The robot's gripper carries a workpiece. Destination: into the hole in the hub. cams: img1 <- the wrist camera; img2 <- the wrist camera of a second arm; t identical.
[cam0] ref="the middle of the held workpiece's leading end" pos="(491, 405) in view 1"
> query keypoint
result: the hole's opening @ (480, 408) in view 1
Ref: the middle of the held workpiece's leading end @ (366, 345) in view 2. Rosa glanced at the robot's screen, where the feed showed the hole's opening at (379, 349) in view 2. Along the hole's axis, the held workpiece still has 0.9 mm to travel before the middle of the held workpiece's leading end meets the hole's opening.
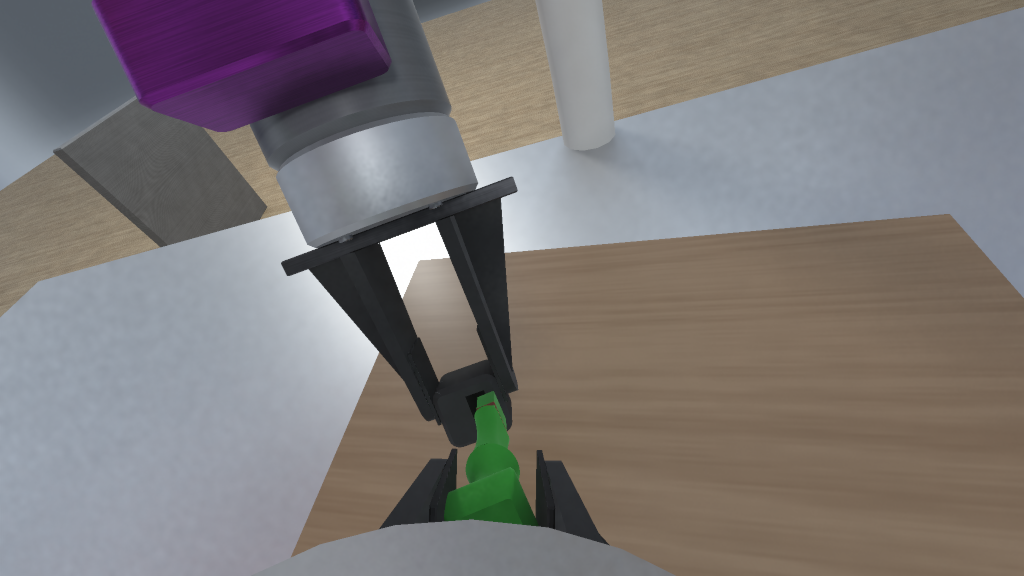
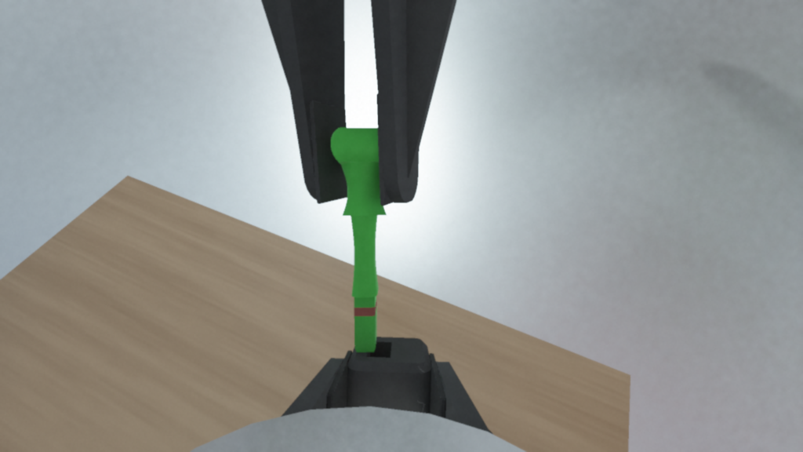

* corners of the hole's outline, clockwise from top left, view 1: (465, 396), (483, 390), (495, 420), (477, 426)
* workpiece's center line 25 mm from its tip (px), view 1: (492, 436)
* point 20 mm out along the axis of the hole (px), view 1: (477, 433)
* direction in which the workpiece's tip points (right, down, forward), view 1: [-0.06, -0.13, 0.99]
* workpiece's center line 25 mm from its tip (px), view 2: (365, 273)
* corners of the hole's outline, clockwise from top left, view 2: (370, 341), (391, 342), (390, 357), (366, 356)
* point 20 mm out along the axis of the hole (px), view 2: (381, 291)
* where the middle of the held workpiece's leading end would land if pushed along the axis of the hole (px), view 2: (366, 348)
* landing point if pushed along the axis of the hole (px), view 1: (491, 404)
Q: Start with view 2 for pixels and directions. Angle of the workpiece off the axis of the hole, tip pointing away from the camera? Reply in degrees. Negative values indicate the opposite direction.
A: 0
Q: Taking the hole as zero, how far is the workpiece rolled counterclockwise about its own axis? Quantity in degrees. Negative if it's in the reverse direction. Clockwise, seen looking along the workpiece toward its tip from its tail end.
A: 2
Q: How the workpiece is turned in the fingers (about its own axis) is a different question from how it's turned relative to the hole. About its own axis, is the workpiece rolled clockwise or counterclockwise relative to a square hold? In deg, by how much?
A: counterclockwise, 23°
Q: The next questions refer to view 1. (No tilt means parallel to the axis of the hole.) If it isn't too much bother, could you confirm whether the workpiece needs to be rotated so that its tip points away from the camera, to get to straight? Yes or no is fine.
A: No
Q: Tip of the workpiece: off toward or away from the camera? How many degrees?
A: Away, 2°
